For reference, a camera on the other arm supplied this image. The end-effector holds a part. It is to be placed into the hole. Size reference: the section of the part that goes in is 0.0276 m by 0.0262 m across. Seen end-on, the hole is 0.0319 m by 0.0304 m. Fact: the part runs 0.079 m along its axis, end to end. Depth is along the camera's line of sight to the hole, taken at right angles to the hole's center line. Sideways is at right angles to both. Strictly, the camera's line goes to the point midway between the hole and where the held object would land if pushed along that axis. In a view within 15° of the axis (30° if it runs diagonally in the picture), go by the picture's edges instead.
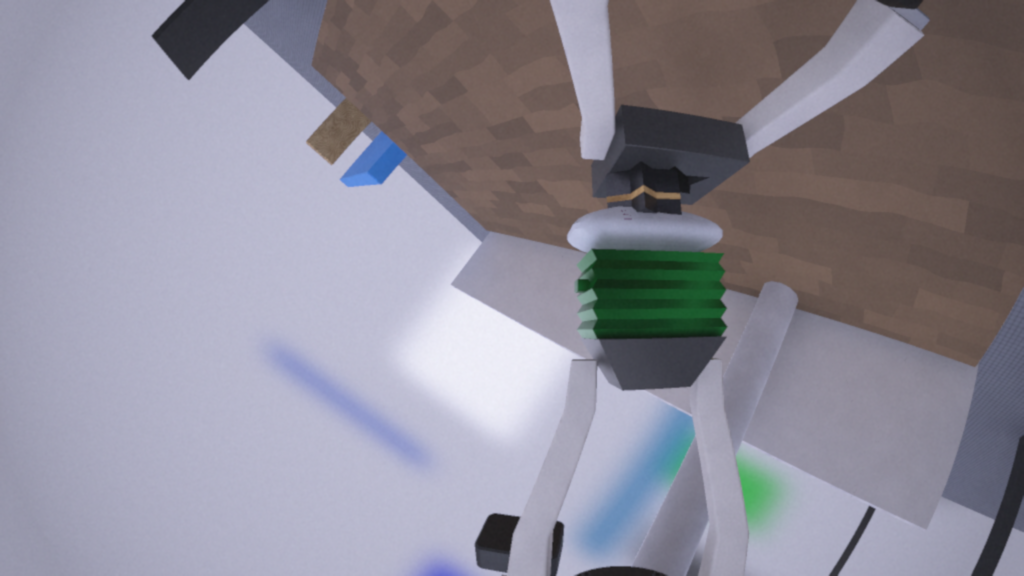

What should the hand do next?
Move the part 11.8 mm to the right and 10.6 mm away from the viewer. Then push it straight in.
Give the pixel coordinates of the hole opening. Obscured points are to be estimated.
(671, 182)
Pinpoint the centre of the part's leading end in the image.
(641, 175)
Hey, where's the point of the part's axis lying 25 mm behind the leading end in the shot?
(646, 237)
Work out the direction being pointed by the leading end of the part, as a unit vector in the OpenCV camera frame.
[0.01, -0.99, 0.11]
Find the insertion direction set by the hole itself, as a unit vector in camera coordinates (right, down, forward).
[0.02, -0.99, 0.12]
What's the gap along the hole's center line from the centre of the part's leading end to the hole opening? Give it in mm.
0.3 mm
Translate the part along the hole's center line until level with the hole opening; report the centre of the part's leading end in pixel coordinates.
(641, 174)
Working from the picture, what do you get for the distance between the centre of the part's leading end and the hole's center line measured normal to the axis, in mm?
15.8
